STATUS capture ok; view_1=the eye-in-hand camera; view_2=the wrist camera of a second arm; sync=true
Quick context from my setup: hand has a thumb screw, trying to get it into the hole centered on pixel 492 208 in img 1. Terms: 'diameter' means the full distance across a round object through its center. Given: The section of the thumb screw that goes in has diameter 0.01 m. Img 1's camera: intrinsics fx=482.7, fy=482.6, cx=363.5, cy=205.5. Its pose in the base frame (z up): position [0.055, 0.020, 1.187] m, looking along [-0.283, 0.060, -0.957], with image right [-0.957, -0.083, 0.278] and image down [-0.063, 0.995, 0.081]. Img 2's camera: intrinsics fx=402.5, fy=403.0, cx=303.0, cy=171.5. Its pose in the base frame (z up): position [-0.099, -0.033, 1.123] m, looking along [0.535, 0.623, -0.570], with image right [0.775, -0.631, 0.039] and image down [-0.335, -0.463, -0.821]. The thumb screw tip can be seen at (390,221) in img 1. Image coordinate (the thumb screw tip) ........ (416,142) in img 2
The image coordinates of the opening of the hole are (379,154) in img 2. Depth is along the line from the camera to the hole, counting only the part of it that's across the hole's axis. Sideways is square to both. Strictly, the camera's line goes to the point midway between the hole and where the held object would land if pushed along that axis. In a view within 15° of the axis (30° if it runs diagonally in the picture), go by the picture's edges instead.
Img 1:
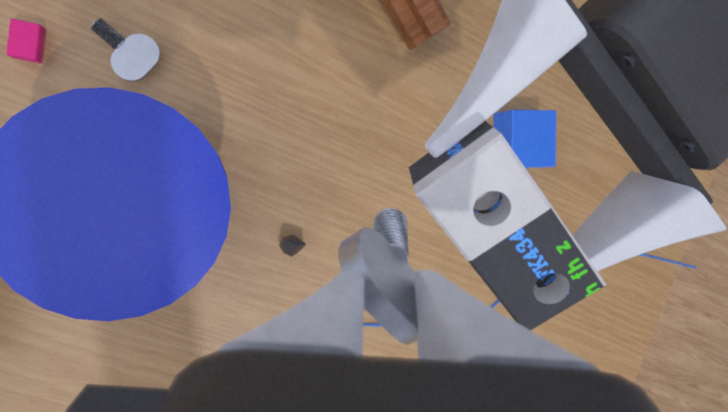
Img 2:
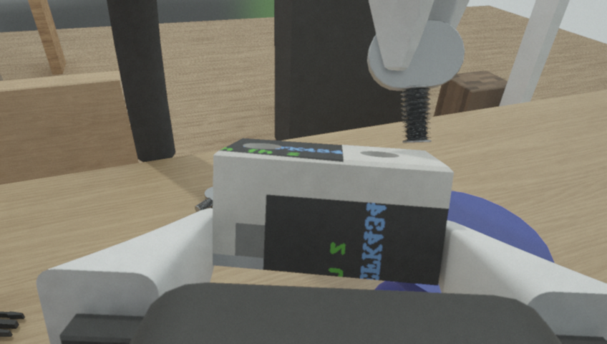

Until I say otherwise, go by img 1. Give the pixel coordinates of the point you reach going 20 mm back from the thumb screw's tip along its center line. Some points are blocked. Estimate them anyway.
(389,262)

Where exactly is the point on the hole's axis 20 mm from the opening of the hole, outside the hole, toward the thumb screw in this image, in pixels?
(510,236)

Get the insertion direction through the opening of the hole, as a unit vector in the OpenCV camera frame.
[0.02, -0.34, 0.94]

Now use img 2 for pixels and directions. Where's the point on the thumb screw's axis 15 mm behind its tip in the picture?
(415,98)

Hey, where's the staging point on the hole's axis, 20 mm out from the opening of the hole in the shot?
(386,81)

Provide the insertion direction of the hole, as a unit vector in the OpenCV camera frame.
[-0.06, 0.98, 0.21]

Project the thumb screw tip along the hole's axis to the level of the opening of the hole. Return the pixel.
(416,145)

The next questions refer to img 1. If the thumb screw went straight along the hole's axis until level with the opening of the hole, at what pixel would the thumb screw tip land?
(390,220)

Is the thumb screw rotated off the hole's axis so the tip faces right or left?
right

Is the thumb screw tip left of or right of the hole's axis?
left

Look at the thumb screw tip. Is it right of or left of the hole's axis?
left

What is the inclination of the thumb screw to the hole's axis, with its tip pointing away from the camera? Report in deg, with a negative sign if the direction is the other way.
-8
